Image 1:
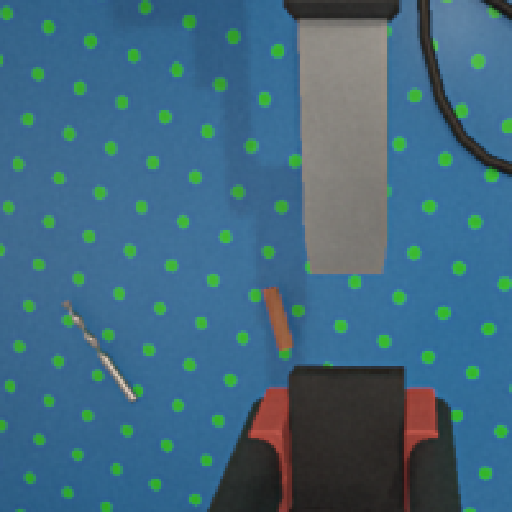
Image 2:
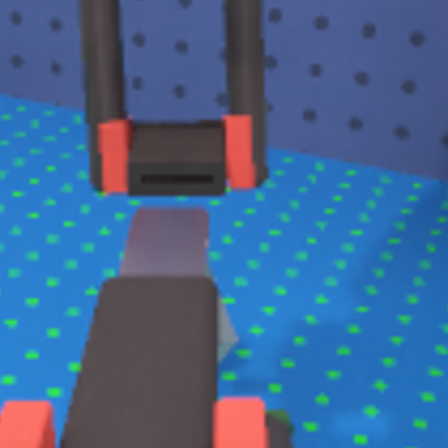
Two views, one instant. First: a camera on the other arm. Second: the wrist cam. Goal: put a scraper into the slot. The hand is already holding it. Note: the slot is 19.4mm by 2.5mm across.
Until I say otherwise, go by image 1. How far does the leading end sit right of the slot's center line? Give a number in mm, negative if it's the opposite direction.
0.0

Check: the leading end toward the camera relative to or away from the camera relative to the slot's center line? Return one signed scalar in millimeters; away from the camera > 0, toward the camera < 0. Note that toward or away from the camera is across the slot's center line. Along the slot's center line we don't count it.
0.0
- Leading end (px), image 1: [346, 273]
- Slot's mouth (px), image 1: [348, 371]
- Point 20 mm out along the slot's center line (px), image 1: [346, 285]
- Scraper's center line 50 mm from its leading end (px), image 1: [342, 32]
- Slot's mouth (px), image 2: [176, 178]
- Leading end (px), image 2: [172, 208]
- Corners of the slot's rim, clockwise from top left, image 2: [139, 174], [212, 173], [212, 182], [139, 183]
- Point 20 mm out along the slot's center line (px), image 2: [172, 204]
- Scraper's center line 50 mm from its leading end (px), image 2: [160, 291]
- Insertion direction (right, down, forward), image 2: [0.00, -0.42, 0.91]
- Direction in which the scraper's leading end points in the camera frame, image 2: [0.00, -0.42, 0.91]
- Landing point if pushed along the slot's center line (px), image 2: [176, 178]
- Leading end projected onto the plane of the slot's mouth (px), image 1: [348, 371]
